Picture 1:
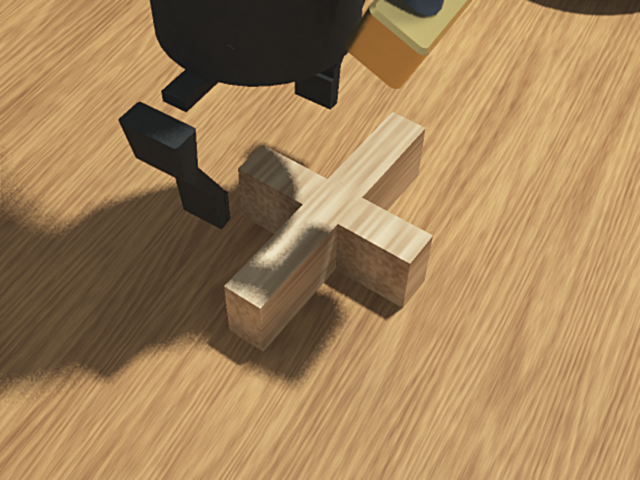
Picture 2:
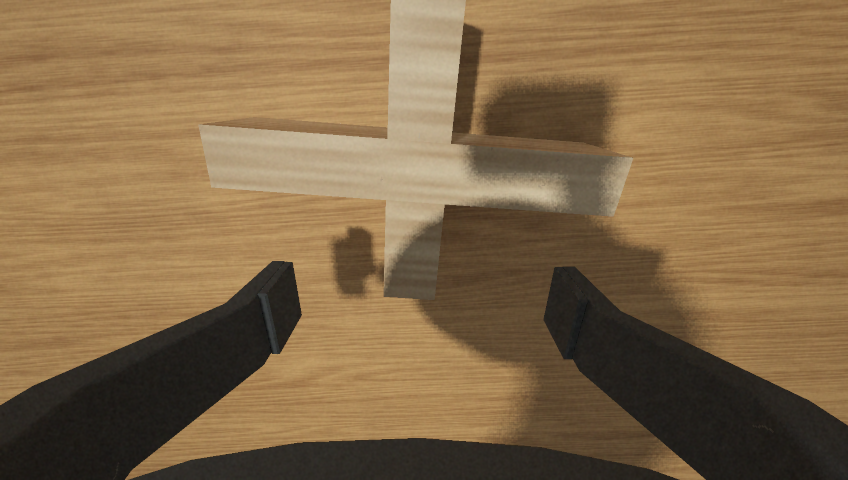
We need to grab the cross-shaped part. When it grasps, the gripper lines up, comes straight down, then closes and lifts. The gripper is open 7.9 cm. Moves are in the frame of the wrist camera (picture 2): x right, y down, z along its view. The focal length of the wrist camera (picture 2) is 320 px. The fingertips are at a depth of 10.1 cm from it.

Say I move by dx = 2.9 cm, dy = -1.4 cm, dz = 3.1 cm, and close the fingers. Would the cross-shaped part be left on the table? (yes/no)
yes
